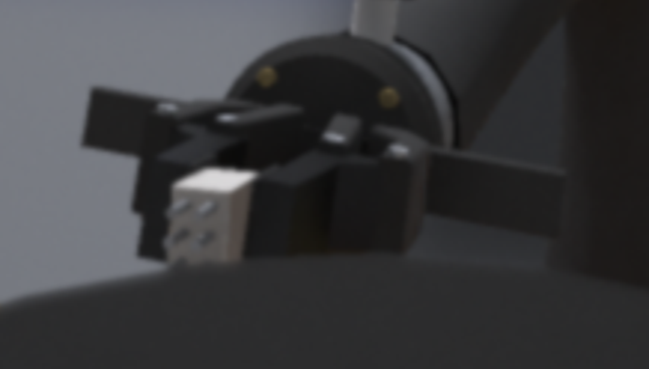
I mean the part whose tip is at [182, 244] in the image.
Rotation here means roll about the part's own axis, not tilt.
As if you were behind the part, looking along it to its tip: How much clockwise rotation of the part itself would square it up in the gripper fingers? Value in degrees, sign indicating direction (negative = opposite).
-5
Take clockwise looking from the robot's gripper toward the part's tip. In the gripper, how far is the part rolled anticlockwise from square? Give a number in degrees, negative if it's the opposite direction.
-5
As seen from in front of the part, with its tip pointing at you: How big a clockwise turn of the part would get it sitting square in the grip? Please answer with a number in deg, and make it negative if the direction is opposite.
5
